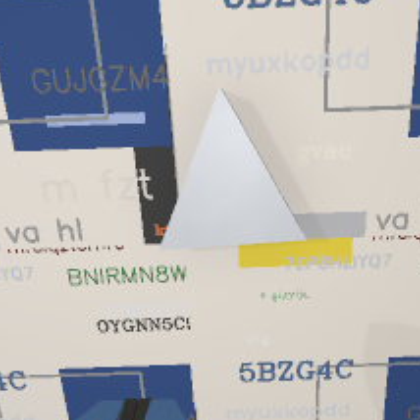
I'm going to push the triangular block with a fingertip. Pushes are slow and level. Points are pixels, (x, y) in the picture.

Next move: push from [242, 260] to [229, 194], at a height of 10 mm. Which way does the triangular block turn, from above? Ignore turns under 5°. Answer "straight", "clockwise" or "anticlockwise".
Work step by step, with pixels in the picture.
In the picture, it goes mostly up.
The center of mass is at [229, 189].
The push's line passes through the center of mass.
Pushing up, through the center of mass, slides it with almost no turn.
Answer: straight
